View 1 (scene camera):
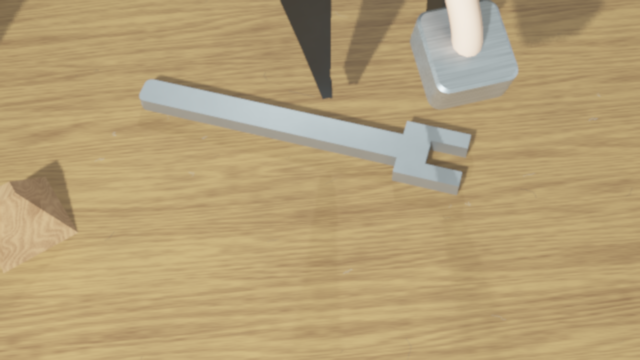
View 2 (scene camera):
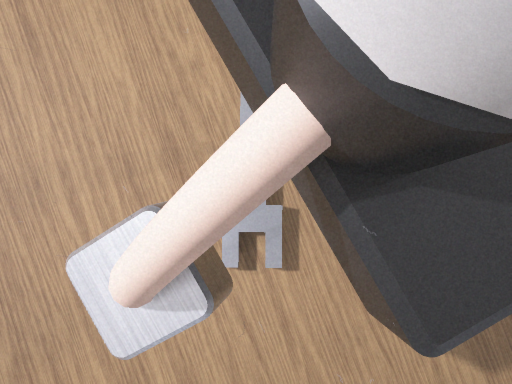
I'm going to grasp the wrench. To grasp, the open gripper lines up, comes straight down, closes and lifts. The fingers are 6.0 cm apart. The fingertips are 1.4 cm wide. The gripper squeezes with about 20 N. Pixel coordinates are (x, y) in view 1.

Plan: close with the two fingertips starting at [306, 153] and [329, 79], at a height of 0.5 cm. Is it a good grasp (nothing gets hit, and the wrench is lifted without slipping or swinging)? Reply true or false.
true
